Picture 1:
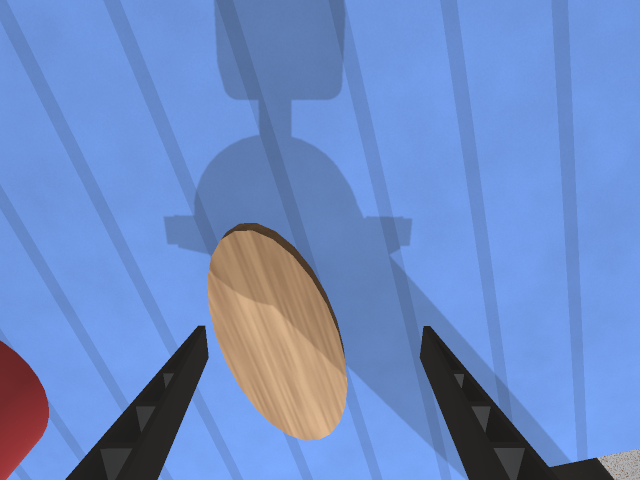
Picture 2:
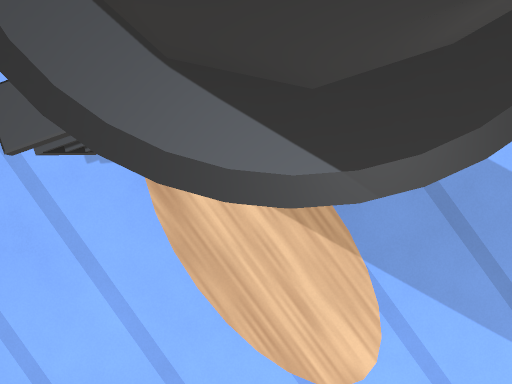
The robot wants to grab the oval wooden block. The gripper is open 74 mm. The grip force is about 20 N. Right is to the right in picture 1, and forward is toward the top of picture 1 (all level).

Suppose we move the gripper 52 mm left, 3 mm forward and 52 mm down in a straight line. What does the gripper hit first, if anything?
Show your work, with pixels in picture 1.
Path of the gripper's tip: [314, 341] to [205, 270]
Height above the table: 74 mm to 22 mm
Nothing is in the way.
Answer: Nothing
